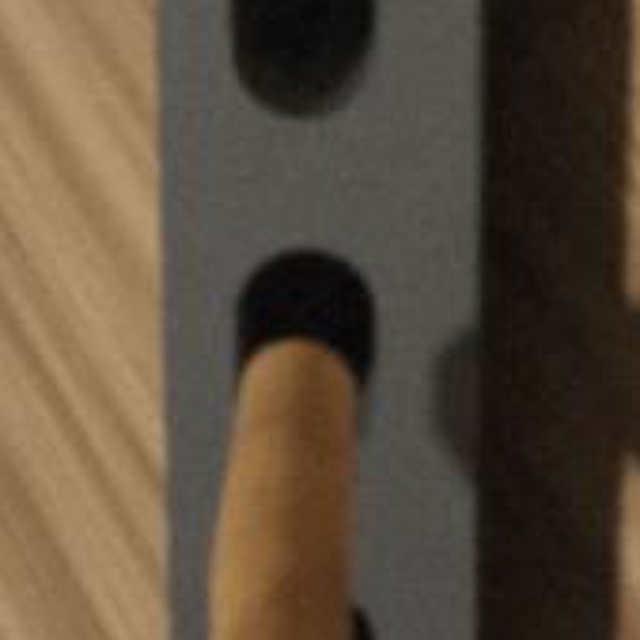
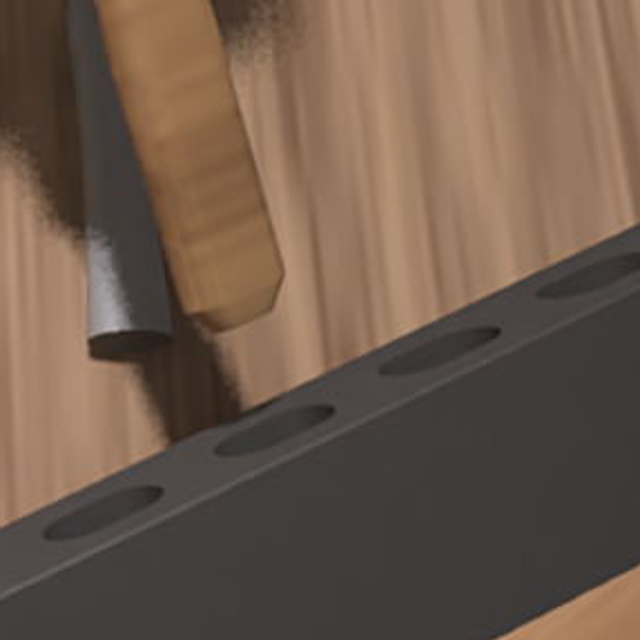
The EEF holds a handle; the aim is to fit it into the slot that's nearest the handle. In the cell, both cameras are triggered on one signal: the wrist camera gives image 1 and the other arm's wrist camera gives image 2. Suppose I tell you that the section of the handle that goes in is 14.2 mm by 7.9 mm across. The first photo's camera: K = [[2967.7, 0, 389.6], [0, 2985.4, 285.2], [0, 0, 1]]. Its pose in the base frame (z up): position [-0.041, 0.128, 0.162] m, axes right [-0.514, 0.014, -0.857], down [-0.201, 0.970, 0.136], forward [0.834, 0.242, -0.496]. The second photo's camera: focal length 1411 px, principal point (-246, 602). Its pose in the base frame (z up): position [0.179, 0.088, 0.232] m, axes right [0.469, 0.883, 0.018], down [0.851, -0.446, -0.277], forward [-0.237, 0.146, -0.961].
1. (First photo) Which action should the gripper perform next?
It's lined up and straight, so push it straight in.
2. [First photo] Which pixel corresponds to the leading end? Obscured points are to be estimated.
(299, 422)
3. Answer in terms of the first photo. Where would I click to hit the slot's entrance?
(306, 357)
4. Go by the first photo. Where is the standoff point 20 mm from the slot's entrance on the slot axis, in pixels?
(298, 442)
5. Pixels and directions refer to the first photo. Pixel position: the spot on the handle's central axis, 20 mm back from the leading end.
(290, 520)
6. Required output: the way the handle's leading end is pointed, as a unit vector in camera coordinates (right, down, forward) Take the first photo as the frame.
[0.00, -0.26, 0.96]
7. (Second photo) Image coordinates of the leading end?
(242, 320)
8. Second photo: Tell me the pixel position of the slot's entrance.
(274, 430)
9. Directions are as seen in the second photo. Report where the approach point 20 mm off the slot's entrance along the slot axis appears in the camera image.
(233, 289)
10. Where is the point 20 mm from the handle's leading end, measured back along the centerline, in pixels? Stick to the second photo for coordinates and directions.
(199, 172)
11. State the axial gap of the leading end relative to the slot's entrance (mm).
16
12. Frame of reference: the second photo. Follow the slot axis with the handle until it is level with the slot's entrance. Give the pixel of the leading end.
(274, 430)
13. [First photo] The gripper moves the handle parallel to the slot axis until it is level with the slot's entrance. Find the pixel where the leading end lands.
(306, 357)
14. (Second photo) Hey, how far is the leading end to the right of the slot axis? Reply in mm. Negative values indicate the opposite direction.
0
